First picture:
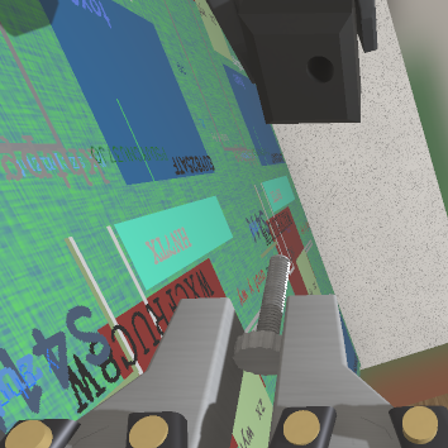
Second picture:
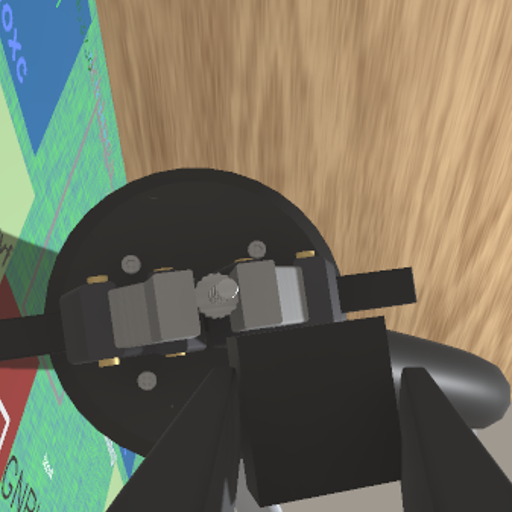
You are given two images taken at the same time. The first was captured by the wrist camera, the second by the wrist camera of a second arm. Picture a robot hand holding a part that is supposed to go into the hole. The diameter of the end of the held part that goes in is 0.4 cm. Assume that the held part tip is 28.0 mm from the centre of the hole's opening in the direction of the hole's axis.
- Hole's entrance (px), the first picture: x=320, y=69
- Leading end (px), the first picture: x=280, y=260
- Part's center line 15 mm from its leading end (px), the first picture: x=268, y=327
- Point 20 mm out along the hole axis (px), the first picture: x=312, y=134
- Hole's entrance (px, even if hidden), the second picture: x=323, y=409
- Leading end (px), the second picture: x=227, y=288
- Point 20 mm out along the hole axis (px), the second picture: x=298, y=400
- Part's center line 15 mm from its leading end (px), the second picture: x=218, y=294
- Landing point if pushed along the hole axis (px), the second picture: x=246, y=274
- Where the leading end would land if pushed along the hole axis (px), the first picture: x=293, y=165
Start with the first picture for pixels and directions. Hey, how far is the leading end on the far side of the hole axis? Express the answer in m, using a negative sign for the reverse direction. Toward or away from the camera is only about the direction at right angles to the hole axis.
0.0234
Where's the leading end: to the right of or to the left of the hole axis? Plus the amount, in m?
Left, 0.0027 m
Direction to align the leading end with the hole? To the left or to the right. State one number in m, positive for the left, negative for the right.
-0.0027
